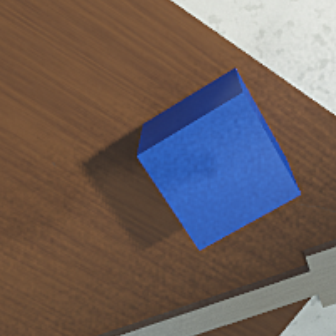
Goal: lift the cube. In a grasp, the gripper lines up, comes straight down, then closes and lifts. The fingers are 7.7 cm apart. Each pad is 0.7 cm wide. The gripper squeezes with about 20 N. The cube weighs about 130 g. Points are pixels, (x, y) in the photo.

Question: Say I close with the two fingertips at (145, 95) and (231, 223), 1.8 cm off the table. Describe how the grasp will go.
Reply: It's held firmly, and lifts cleanly.
